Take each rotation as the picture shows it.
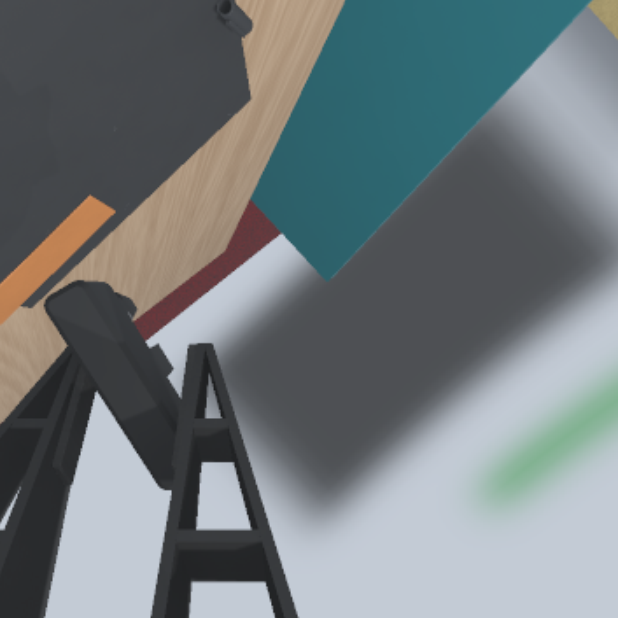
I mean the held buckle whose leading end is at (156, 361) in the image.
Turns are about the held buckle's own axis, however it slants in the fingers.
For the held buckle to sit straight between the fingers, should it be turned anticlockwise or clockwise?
Clockwise
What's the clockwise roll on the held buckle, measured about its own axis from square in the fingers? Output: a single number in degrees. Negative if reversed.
-30
